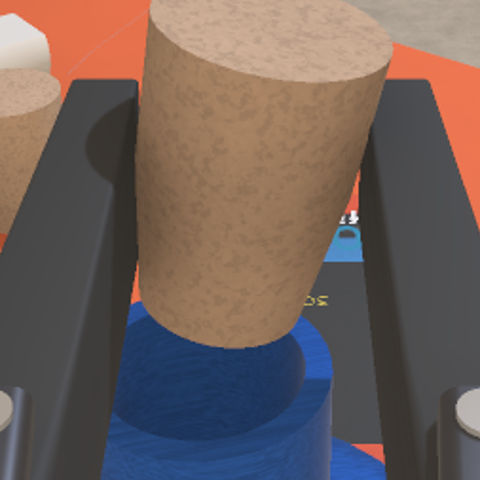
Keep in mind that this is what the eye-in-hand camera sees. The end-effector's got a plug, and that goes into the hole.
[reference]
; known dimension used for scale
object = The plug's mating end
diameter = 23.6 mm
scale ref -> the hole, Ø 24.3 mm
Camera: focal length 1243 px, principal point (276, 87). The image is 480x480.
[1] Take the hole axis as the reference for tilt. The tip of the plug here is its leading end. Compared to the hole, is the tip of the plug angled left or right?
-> Left.

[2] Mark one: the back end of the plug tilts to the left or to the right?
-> right

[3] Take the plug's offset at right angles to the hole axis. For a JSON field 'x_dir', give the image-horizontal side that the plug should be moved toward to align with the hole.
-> left

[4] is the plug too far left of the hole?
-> no

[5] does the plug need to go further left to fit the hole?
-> yes
